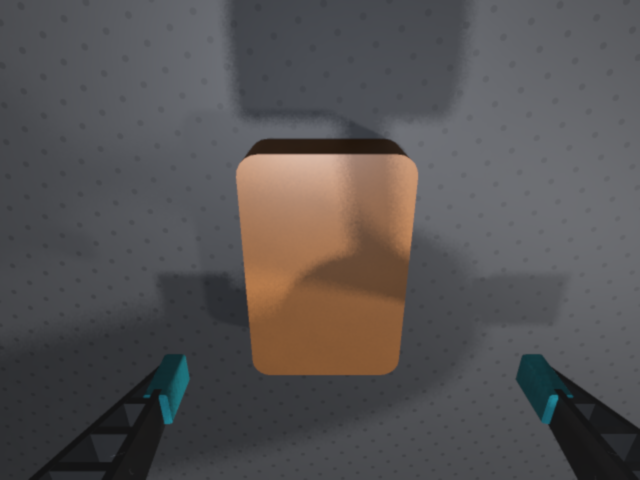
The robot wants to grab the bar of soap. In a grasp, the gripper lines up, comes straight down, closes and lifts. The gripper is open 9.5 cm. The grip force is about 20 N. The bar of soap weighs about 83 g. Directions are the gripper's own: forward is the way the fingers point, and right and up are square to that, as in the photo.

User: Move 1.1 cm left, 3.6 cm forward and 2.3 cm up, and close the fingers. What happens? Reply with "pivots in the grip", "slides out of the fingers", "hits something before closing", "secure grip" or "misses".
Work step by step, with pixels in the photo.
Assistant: Open fingertips: [178, 241] and [453, 241]
Their height above the table: 1.2 cm
Way in: clear.
The fingers overlap it by 1.2 cm from their tips.
Width at the pads: 5.2 cm
Once gripped, the pads press on it head-on.
Weight: about 83 g
Center of mass: [325, 262], 0.8 cm horizontally from the middle of where it's gripped
The pads can hold that.
Answer: secure grip
